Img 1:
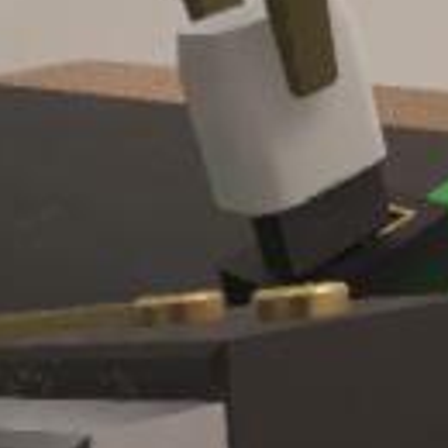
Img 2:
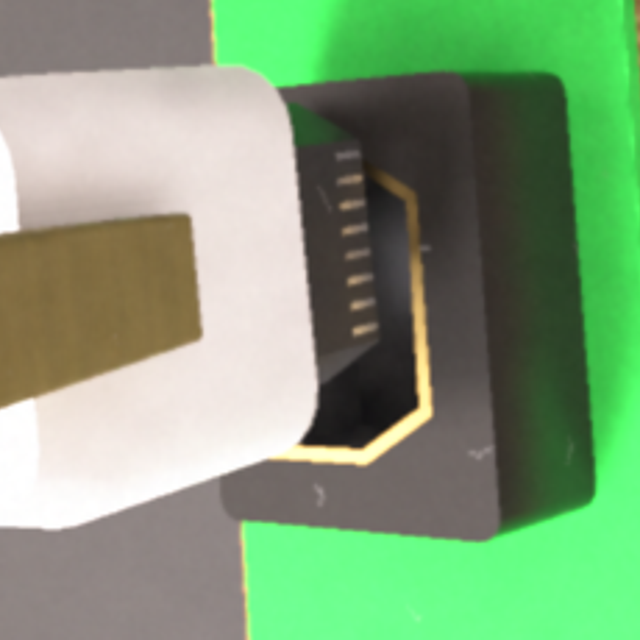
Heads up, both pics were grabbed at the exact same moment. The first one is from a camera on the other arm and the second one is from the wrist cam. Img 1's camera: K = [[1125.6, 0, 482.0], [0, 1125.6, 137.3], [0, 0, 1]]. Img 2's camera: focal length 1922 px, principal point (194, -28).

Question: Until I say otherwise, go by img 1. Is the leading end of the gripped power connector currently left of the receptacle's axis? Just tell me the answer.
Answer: yes
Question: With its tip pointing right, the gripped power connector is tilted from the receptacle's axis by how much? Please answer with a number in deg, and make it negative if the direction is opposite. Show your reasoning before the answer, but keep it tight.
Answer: Tip at (321, 243)
30 mm back along its center line: (277, 82)
If it were straight, that would be at (278, 86)
The difference has a component of 0.1 px right
At about 6.09 px/mm, that's 0.1 / 6.09 = 0.0 mm
Its tail end leans asin(0.0 / 30) = 0° that way
Final answer: 0
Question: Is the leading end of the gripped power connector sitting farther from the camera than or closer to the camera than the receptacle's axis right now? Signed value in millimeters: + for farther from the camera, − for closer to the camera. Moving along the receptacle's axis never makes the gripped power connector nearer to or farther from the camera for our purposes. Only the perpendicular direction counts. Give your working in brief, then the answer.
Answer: Img 1: tip at (321, 243), receptacle at (336, 235)
Img 2: tip at (298, 242), receptacle at (338, 304)
Let g be the gap along the axis, d the offset away from img 1's camera, and s the offset to the right in img 1
s ≈ -2.9 mm
In img 1 it looks -0.7 mm out along the axis: 0.9 g + 0.45 d = -0.7
In img 2 it looks 2.5 mm out along the axis: 0.6 g - 0.61 d + 0.52 s = 2.5
Solving: g = 1.7 mm, d = -4.9 mm
Final answer: -4.9
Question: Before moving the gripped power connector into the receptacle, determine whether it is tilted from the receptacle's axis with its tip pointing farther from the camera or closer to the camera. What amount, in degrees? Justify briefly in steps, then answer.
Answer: If it were straight, the gripped power connector would be seen about 63° from end-on
It's seen about 68° from end-on
Its tail end leans 68 - 63 = 5° farther from the camera, so its tip points closer to the camera
Final answer: 5° closer
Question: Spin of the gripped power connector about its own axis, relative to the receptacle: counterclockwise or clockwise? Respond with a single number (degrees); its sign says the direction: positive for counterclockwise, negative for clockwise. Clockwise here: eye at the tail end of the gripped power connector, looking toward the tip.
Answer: 1
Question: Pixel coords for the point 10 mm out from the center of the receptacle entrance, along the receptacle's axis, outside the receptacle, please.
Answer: (323, 186)
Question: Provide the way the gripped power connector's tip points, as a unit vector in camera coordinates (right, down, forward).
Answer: [0.19, 0.93, 0.32]
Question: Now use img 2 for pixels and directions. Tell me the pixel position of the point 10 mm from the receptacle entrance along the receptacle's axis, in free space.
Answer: (262, 315)
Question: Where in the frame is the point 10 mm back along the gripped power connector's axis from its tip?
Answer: (227, 256)
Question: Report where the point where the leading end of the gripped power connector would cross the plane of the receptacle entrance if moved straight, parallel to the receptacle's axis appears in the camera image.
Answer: (310, 241)
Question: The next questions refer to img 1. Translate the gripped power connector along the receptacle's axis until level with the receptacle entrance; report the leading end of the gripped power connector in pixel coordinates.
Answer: (323, 251)
